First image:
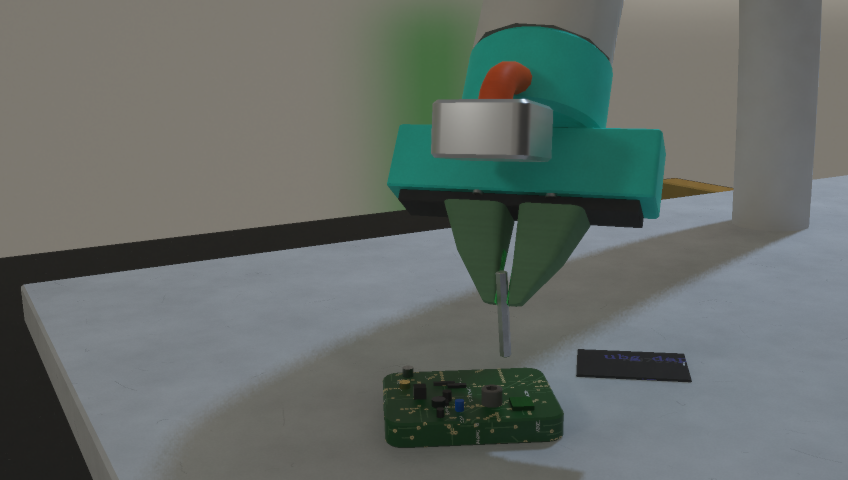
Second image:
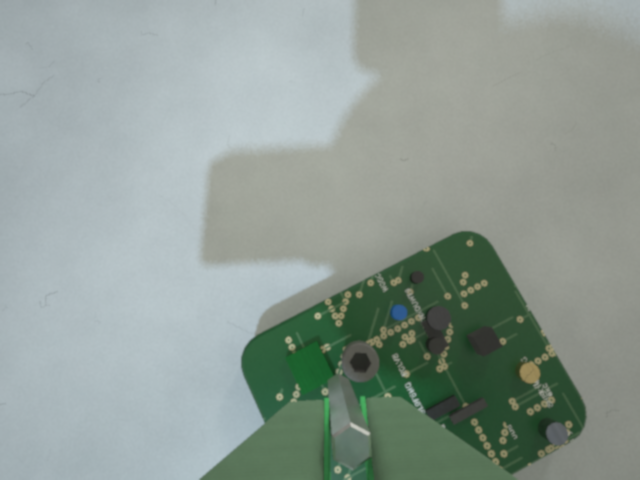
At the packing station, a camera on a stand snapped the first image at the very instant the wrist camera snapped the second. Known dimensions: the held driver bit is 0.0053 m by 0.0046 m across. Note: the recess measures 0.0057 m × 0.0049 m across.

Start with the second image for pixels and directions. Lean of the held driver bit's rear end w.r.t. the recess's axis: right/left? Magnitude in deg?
3° right
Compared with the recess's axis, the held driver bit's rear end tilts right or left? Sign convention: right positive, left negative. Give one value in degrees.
3
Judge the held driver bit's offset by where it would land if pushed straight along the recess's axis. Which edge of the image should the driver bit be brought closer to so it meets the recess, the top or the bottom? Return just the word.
top
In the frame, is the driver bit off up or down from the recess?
down
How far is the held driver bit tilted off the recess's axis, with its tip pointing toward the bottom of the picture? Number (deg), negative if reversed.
1
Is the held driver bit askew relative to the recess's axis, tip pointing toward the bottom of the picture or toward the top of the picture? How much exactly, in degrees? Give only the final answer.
1° down
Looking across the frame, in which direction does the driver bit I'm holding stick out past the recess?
To the left.
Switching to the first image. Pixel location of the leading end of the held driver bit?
[505, 355]
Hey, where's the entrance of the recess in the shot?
[491, 388]
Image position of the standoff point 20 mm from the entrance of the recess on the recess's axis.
[491, 346]
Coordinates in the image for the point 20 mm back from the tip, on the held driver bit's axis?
[503, 313]
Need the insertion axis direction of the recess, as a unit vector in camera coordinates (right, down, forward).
[0.02, 0.98, 0.22]
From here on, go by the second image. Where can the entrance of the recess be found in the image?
[360, 362]
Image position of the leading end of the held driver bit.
[338, 385]
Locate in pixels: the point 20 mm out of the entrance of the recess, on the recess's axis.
[365, 377]
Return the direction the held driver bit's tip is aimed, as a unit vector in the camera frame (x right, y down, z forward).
[-0.02, 0.19, 0.98]
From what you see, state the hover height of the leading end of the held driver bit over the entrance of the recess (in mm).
15
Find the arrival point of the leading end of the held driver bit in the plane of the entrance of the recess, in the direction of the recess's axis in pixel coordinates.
[338, 373]
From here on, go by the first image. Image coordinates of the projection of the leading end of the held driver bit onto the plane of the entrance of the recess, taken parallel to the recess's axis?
[505, 387]
